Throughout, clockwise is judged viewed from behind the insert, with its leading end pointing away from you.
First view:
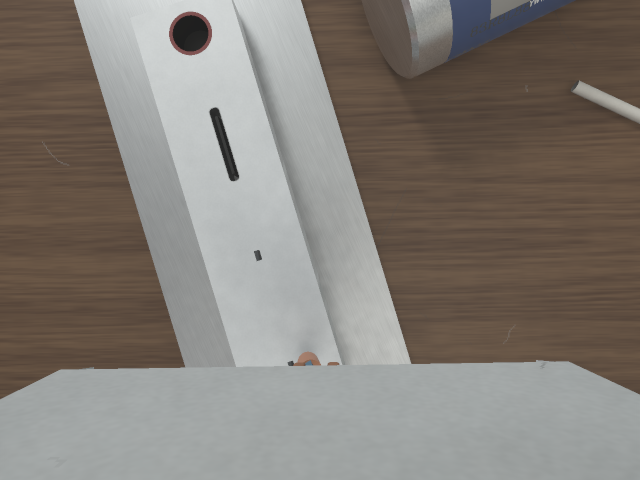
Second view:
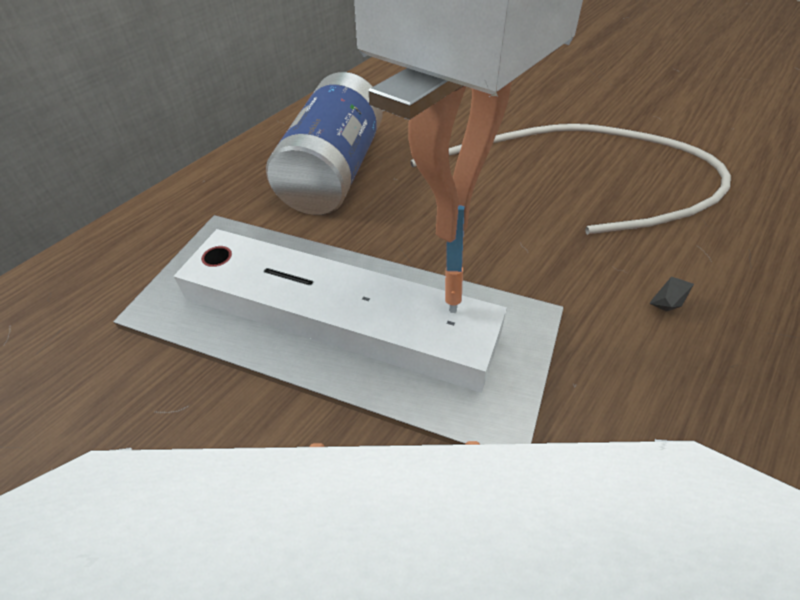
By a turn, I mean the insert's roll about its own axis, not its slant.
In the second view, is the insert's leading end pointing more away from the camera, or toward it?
away
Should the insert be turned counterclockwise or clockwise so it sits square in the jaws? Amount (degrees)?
clockwise, 30°
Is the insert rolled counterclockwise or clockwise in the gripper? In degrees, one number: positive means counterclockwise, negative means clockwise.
+30
